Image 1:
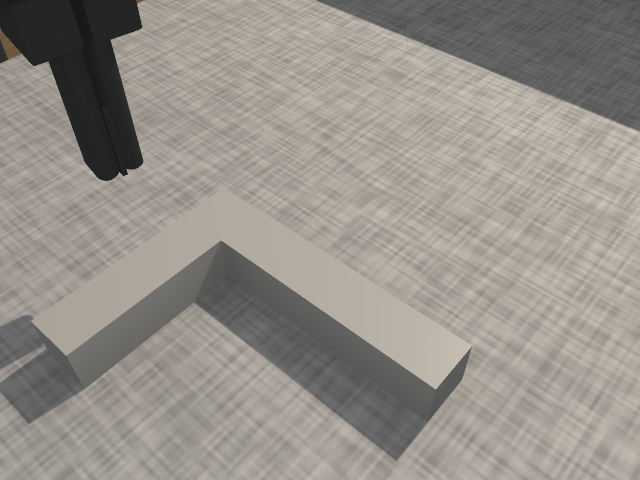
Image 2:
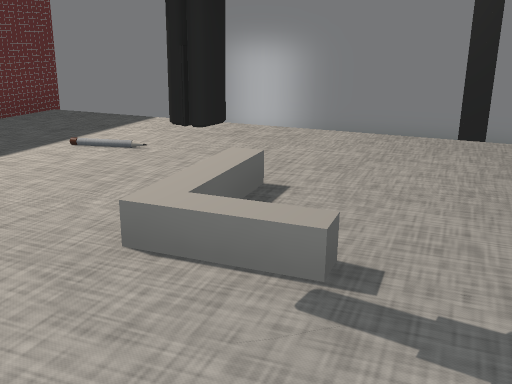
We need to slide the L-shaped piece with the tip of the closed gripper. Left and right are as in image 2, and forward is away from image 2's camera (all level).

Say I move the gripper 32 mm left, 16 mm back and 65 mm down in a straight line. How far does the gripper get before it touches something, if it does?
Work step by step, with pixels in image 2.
Path of the gripper's tip: (197, 123) to (134, 253)
Height above the table: 79 mm to 14 mm
Nothing is in the way.
Answer: All the way
